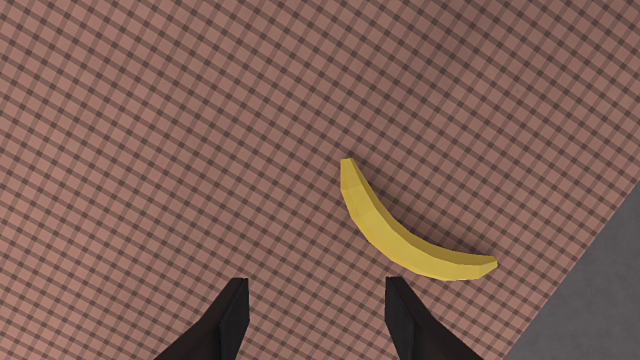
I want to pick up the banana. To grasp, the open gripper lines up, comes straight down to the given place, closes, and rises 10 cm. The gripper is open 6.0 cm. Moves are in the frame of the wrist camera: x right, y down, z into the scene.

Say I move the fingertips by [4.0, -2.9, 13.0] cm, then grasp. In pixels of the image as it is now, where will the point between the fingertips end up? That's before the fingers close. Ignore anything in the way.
[362, 205]

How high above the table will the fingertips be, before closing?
0.8 cm

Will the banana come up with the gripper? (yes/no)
yes
